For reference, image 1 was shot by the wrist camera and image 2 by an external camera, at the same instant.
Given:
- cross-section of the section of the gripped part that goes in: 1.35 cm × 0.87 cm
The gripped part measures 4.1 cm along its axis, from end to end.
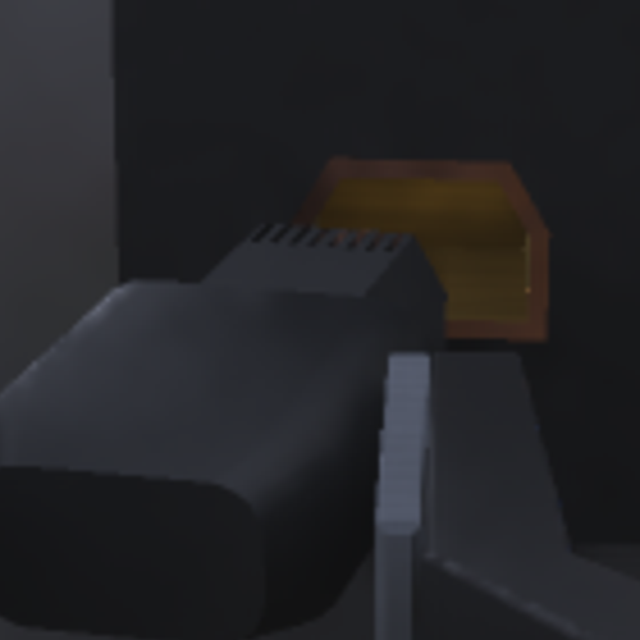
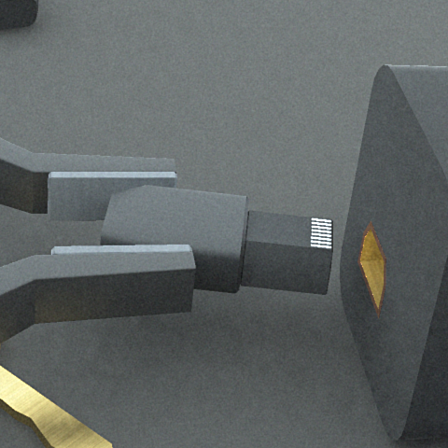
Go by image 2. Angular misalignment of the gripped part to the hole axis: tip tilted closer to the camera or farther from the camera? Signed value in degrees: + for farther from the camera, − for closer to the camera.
-10

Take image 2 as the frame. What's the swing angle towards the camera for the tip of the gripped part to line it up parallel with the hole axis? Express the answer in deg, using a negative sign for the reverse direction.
-10

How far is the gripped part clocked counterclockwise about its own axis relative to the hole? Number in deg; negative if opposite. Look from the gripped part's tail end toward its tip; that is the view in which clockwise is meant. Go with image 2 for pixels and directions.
1

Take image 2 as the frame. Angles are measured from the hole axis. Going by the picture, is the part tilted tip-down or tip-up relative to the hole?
tip-down

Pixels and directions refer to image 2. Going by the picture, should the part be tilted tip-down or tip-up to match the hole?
tip-up

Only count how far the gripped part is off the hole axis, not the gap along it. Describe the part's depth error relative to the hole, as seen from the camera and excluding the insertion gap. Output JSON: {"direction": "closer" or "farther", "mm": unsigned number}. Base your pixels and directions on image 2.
{"direction": "farther", "mm": 4.3}

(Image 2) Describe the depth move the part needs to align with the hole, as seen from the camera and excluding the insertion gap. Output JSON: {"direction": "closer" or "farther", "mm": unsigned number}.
{"direction": "closer", "mm": 4.3}

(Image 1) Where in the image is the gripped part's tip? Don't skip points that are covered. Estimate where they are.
(339, 296)

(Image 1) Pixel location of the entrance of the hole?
(418, 249)

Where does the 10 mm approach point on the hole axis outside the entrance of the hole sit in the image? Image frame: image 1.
(415, 298)

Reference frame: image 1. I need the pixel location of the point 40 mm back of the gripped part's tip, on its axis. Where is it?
(123, 548)

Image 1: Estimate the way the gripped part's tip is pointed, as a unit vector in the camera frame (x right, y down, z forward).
[0.19, -0.37, 0.91]

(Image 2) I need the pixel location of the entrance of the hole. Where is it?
(373, 264)

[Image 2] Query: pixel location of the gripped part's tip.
(330, 253)

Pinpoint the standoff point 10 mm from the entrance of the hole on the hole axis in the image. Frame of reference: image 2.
(320, 265)

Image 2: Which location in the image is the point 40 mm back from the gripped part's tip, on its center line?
(112, 229)

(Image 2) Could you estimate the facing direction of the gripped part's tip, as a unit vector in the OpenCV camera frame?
[0.99, 0.11, 0.07]

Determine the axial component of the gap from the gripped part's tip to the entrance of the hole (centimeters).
0.70 cm

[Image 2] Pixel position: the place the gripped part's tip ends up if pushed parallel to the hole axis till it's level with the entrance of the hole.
(366, 253)

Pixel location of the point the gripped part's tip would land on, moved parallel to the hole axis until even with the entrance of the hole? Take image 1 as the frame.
(344, 262)

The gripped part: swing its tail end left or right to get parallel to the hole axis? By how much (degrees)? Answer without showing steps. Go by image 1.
right, 12°

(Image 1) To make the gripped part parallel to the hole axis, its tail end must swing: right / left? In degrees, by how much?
right, 12°
